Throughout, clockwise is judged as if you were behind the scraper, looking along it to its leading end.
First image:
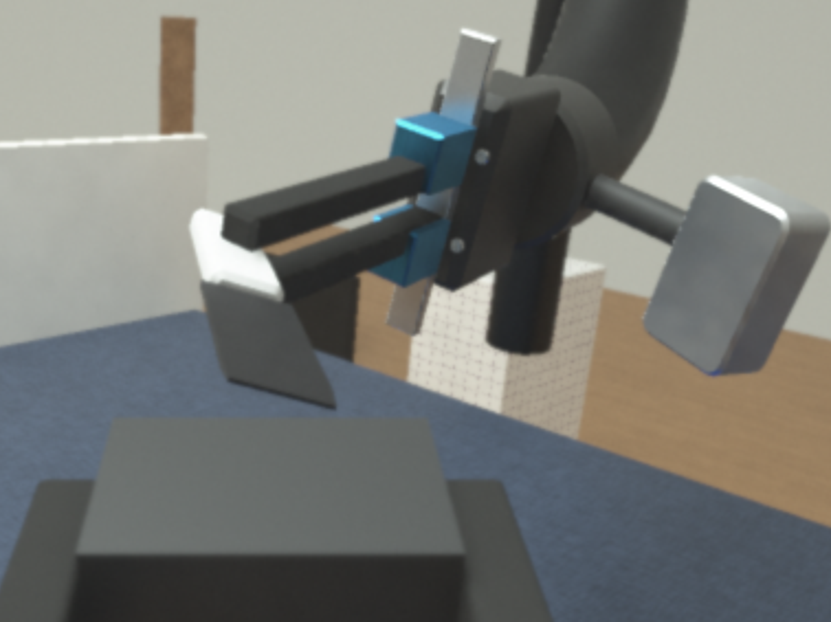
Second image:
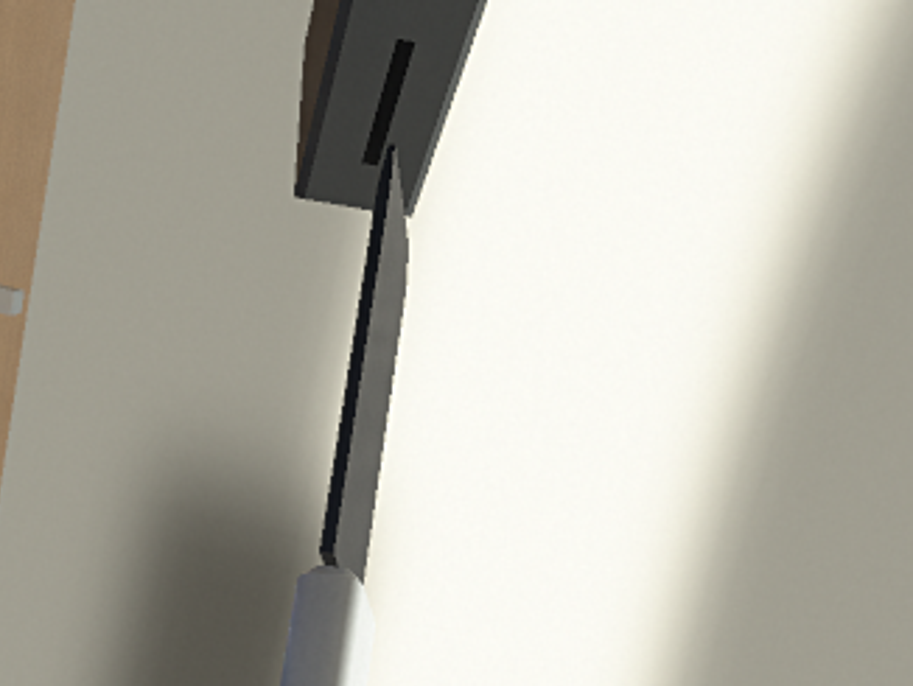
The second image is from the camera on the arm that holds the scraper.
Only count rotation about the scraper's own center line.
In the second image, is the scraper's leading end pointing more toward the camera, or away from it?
away
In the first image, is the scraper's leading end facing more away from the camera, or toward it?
toward
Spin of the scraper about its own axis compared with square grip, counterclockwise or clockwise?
counterclockwise
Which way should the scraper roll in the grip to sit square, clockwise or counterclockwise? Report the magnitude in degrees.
clockwise, 10°
